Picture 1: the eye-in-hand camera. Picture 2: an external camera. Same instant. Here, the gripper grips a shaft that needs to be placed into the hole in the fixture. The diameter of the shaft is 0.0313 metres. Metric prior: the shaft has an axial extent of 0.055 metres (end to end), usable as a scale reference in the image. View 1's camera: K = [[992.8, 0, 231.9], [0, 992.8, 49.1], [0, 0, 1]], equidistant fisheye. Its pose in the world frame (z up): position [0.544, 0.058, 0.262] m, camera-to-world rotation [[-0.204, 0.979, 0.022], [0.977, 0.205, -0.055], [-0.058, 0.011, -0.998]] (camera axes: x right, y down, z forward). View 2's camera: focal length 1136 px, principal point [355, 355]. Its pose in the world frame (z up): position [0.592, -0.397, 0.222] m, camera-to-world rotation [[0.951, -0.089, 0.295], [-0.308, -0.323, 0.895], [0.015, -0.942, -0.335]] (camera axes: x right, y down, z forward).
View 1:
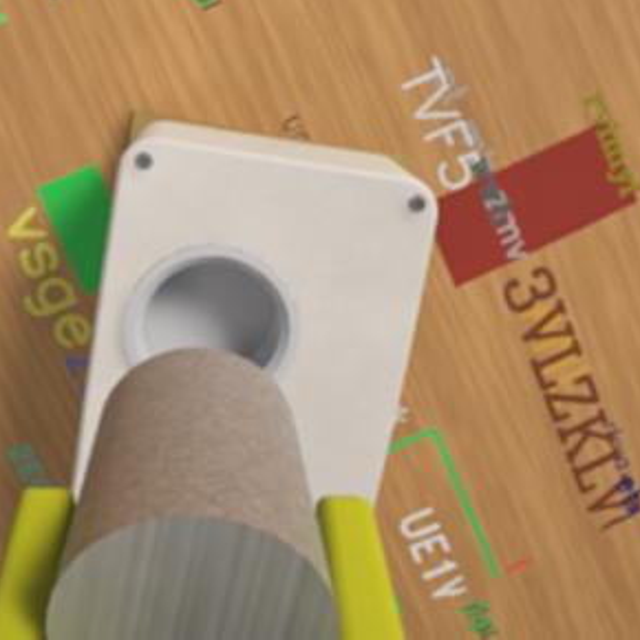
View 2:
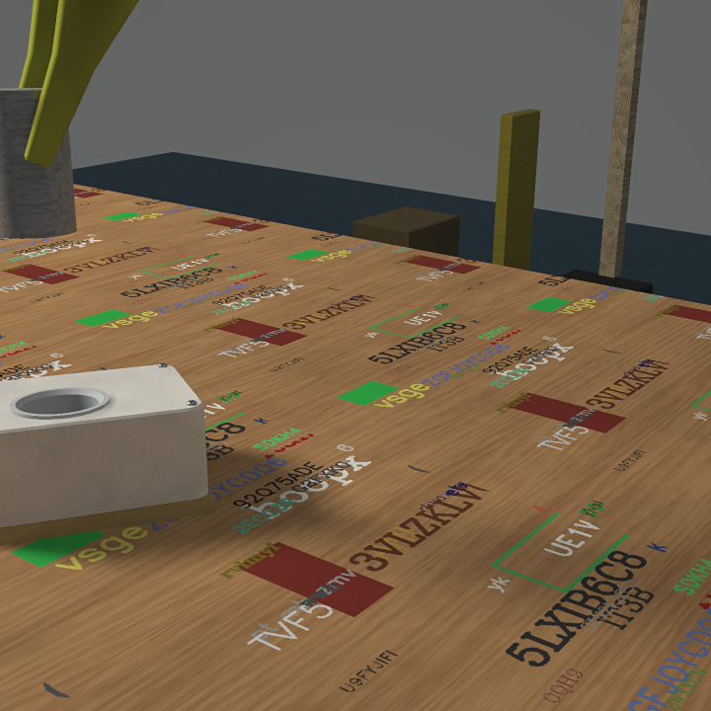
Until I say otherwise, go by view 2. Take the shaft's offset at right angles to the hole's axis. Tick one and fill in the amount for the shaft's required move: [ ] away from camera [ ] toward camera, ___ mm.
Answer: Away from camera, 3.6 mm
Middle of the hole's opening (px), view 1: [211, 331]
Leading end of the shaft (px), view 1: [196, 439]
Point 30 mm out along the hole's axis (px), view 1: [212, 376]
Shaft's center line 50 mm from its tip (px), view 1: [193, 613]
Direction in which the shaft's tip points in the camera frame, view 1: [-0.02, -0.02, 1.00]
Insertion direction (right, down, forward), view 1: [-0.02, -0.02, 1.00]
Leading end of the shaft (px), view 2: [36, 232]
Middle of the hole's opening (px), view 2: [59, 401]
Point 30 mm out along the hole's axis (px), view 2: [53, 330]
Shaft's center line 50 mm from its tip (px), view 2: [24, 102]
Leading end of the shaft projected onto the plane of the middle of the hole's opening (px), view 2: [51, 404]
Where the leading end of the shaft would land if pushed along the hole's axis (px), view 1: [200, 313]

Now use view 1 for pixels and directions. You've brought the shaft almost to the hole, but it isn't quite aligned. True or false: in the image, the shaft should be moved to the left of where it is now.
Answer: False

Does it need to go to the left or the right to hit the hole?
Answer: right
